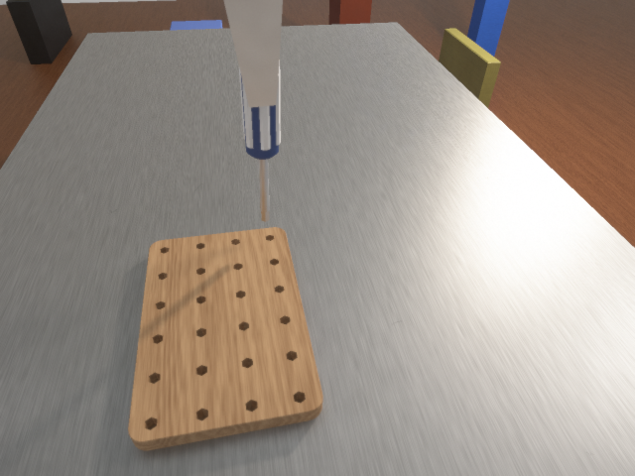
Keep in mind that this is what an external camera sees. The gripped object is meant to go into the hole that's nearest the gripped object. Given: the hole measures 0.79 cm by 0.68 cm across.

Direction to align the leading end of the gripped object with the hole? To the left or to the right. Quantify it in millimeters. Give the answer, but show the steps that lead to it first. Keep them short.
Leading end at (265, 219), hole at (269, 237)
Gap along the axis ≈ 19.3 mm
Pushed straight in, it lands at (266, 237)
Its miss has a component of 3.1 px to the left
Scale that way ≈ 1.21 px/mm
Offset = 3.1 / 1.21 = 2.6 mm
Answer: 2.6 mm right
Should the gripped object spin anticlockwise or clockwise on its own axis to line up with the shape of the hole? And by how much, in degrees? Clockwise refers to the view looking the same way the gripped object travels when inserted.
Hard to tell from this view: probably between 28 deg clockwise and 13 deg anticlockwise. I'd look again from closer, or from another side.
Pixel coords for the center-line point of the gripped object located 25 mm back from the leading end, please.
(264, 194)
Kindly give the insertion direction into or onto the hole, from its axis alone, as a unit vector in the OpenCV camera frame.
[-0.02, 0.75, 0.66]
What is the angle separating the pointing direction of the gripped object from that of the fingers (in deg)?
5
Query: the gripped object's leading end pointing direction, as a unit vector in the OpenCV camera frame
[-0.05, 0.74, 0.67]
